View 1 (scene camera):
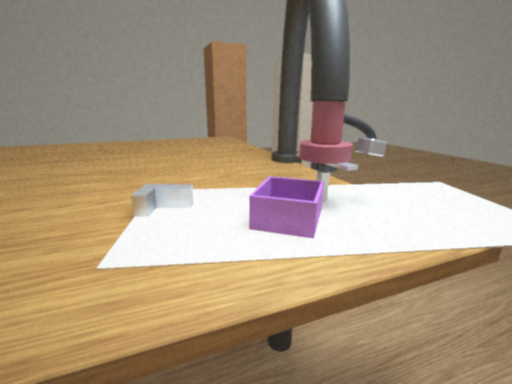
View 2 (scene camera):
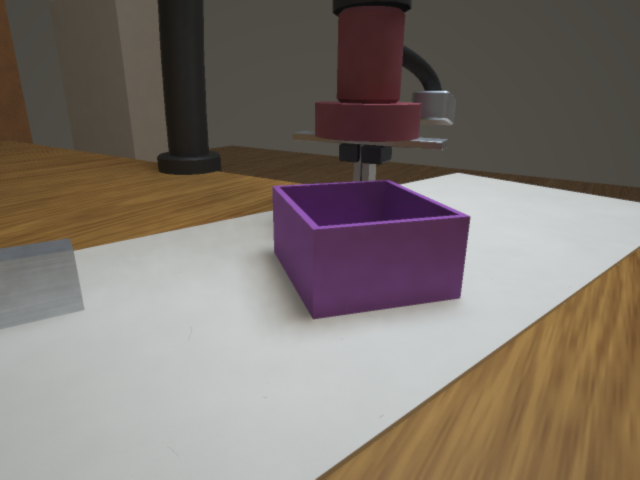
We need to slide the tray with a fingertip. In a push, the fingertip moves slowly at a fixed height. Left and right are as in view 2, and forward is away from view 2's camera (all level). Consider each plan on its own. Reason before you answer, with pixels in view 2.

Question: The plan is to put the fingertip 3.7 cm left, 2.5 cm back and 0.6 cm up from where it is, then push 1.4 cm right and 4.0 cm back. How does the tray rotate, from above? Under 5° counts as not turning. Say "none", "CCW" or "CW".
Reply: Center of mass: (357, 245)
Path: (319, 225) to (339, 242)
The line of the push goes through the center of mass.
That leaves almost no lever to turn it.
Answer: none

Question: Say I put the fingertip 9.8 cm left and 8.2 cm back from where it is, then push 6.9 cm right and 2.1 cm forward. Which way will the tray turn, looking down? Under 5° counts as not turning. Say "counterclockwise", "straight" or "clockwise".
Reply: Center of mass: (357, 245)
Path: (227, 257) to (330, 247)
Looking along the push, its line passes 3.6 cm left of the center of mass.
Pushing on the left turns it clockwise.
Answer: clockwise

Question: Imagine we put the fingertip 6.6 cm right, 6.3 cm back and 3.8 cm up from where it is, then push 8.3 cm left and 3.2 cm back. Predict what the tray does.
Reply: Center of mass: (357, 245)
Path: (470, 199) to (351, 210)
The line of the push goes through the center of mass.
That leaves almost no lever to turn it.
Answer: It slides along with almost no turn.

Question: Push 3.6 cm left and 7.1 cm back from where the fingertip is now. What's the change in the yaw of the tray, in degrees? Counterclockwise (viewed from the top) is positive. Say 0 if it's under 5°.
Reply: Center of mass: (357, 245)
Path: (362, 224) to (319, 253)
Looking along the push, its line passes 3.1 cm right of the center of mass.
Pushing on the right turns it counterclockwise.
Answer: 22

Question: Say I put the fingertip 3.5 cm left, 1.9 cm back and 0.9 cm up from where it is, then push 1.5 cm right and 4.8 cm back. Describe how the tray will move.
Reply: Center of mass: (357, 245)
Path: (321, 219) to (342, 238)
The line of the push goes through the center of mass.
That leaves almost no lever to turn it.
Answer: It slides along with almost no turn.
